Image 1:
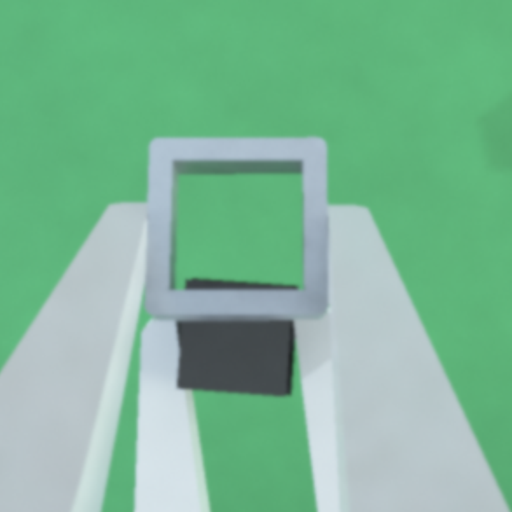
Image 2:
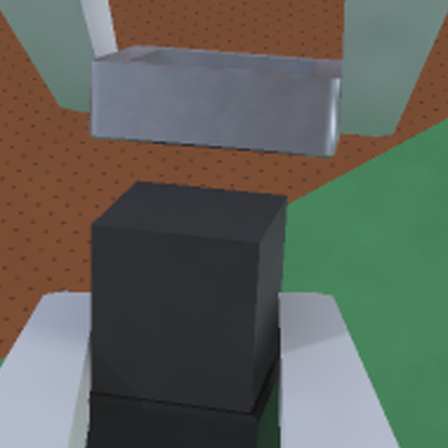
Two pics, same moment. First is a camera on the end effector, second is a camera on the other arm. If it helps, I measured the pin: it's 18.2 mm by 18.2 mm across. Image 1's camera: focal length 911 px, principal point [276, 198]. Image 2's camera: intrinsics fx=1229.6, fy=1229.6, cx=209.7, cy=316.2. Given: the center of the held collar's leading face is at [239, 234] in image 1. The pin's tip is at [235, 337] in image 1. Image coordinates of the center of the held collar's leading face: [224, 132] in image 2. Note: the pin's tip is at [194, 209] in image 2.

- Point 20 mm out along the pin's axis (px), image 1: [227, 339]
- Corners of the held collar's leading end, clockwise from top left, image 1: [156, 153], [323, 153], [326, 320], [151, 320]
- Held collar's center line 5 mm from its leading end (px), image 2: [226, 90]
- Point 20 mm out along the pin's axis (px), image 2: [200, 26]
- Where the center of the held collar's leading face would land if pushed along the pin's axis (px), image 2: [222, 171]
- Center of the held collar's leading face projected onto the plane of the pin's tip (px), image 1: [241, 237]

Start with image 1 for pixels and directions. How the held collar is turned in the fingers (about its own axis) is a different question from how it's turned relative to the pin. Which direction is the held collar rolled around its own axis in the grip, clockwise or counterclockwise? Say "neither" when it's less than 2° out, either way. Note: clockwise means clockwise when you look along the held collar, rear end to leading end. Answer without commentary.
neither

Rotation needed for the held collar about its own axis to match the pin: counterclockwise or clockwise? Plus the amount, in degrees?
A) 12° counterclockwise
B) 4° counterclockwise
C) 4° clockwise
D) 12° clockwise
C

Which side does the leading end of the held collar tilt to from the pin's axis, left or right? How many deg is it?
Left, 1°

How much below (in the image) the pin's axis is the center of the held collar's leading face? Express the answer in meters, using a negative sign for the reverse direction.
-0.017

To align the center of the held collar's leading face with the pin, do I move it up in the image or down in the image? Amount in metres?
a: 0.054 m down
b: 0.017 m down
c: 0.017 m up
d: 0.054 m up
b

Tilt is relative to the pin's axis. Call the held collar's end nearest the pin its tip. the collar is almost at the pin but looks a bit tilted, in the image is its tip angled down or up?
its tip is angled down.

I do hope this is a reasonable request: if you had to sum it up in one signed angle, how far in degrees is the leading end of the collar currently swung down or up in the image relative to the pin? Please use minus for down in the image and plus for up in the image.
-6°
